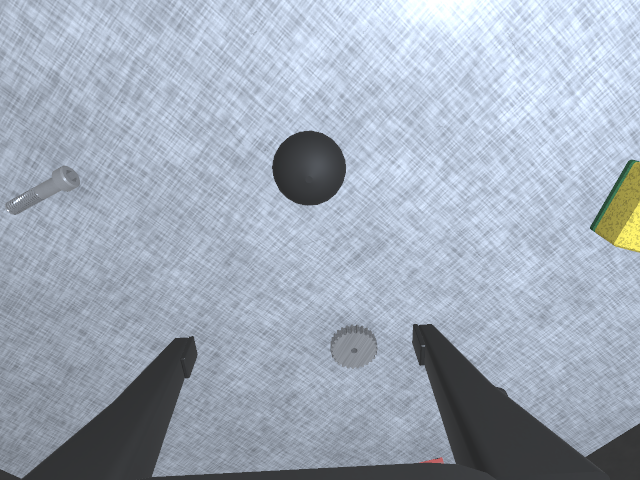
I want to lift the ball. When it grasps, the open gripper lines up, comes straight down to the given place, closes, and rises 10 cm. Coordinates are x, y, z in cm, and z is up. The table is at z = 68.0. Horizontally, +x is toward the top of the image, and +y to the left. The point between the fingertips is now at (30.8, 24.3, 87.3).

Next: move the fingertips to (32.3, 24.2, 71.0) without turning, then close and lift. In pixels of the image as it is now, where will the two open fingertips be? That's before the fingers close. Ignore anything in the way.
(249, 186) and (369, 180)

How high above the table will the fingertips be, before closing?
3.0 cm

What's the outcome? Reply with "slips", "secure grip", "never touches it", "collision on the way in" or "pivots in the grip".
secure grip

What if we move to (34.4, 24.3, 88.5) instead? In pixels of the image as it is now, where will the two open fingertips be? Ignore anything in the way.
(175, 285) and (428, 271)
